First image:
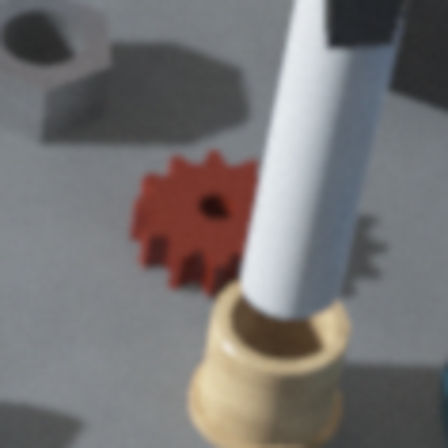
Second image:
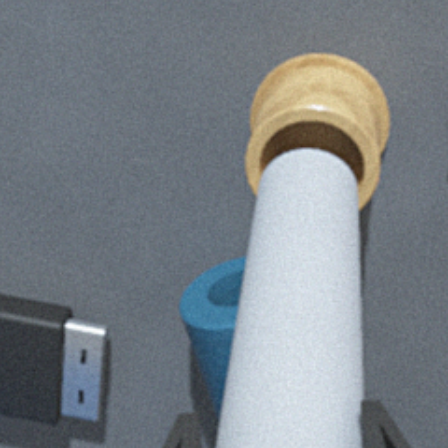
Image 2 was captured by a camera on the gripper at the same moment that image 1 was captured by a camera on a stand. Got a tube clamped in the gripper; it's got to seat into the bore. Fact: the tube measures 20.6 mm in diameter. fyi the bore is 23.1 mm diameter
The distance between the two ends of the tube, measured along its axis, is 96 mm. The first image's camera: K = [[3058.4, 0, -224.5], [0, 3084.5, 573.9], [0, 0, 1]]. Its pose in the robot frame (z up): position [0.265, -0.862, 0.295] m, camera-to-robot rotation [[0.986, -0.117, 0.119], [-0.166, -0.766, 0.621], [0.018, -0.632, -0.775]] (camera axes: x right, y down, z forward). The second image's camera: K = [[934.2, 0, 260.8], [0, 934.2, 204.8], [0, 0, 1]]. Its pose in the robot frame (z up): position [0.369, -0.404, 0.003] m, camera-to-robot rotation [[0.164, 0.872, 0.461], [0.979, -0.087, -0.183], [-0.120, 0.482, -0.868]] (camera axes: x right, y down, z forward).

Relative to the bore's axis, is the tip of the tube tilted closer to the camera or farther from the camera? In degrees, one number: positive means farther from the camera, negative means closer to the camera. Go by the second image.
-1

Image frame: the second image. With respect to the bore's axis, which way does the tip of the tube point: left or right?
Left

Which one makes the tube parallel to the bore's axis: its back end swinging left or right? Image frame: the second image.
Left

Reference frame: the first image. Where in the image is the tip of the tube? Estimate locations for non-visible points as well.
(291, 284)

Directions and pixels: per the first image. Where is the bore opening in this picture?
(282, 322)

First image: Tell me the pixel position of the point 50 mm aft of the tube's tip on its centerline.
(330, 99)

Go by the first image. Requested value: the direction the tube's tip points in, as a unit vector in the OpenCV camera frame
[-0.03, 0.67, 0.75]

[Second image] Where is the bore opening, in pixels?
(311, 168)

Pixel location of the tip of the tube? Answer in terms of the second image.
(307, 194)

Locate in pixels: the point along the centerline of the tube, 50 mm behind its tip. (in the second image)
(297, 346)

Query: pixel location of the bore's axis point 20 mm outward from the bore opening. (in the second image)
(304, 214)

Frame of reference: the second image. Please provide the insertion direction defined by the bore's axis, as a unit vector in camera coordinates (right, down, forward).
[0.12, -0.48, 0.87]

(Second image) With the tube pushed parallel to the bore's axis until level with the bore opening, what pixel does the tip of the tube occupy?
(311, 169)

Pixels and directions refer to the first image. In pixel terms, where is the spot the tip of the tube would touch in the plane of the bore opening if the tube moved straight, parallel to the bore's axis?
(283, 322)

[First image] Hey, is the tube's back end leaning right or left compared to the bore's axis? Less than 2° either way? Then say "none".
none

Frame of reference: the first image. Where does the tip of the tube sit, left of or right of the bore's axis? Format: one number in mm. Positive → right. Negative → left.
0.2
